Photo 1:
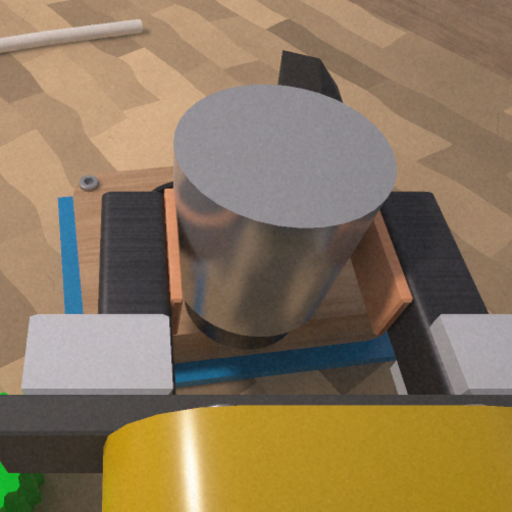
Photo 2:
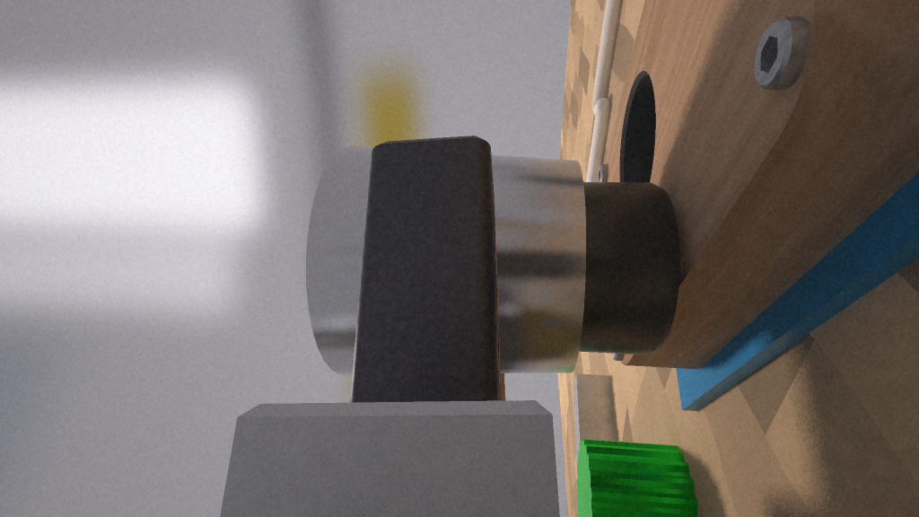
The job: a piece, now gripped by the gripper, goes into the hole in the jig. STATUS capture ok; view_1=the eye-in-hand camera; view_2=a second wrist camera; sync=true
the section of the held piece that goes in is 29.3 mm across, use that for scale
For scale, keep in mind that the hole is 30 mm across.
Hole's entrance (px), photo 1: [190, 216]
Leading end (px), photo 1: [239, 302]
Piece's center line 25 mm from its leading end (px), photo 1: [256, 240]
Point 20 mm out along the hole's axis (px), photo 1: [196, 167]
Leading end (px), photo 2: [652, 268]
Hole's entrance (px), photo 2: [634, 148]
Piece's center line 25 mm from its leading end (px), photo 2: [506, 264]
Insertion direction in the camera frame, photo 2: [0.99, 0.03, -0.12]
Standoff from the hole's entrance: 1.4 mm
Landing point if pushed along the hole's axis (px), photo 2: [661, 268]
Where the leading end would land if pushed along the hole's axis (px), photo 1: [238, 305]

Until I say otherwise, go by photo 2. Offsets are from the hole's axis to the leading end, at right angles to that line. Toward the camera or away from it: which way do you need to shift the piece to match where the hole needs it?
Away

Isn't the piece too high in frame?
No
